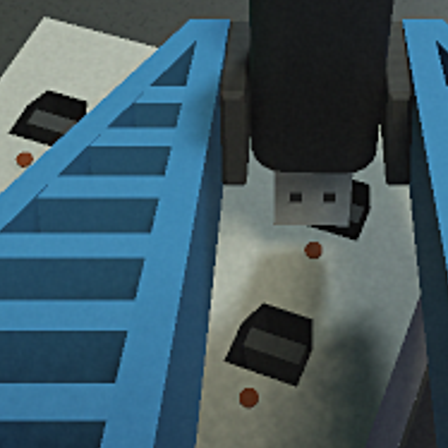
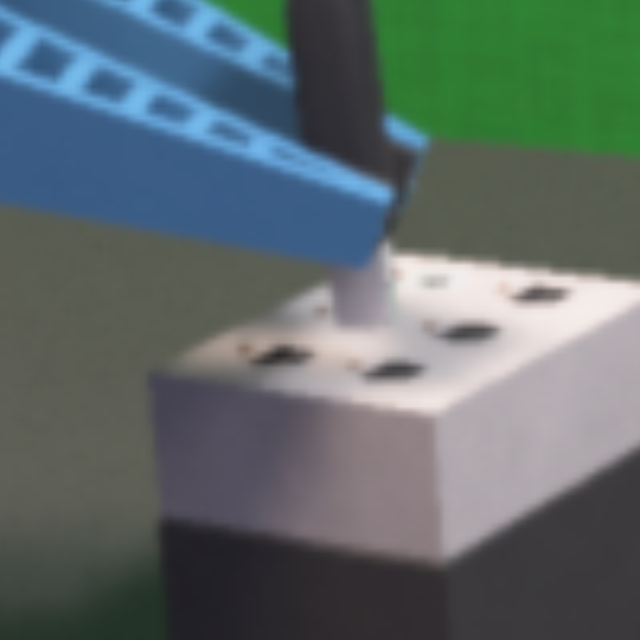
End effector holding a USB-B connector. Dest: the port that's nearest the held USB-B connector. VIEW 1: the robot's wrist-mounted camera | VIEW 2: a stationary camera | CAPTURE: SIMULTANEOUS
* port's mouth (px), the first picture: [334, 203]
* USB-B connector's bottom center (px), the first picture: [311, 197]
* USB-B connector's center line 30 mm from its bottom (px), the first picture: [319, 20]
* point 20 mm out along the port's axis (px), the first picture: [325, 94]
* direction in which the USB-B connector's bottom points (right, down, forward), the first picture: [-0.03, 0.71, 0.71]
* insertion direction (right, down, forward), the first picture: [0.06, 0.73, 0.69]
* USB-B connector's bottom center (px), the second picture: [368, 318]
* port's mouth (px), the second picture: [394, 372]
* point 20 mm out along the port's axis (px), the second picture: [383, 227]
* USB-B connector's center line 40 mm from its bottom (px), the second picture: [331, 31]
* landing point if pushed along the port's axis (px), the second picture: [372, 366]
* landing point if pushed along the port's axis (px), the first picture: [314, 231]

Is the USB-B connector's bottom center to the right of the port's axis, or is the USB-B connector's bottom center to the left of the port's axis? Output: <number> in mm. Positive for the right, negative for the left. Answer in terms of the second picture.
-3

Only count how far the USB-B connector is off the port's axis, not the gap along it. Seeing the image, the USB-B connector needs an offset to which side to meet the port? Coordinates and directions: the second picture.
The right

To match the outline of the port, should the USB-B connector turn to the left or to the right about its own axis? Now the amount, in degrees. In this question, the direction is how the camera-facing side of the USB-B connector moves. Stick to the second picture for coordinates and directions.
left, 21.4°

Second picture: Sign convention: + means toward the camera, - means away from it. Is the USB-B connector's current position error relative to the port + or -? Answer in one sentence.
The error is -.

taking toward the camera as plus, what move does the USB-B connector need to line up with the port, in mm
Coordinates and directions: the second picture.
+3 mm

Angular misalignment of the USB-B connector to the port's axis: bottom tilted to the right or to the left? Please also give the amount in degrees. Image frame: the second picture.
right, 2.9°

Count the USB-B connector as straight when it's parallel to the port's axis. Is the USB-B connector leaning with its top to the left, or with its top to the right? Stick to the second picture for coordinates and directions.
Top to the left

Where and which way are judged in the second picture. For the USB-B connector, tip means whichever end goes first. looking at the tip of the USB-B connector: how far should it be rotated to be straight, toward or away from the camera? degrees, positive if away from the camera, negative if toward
-4.6°
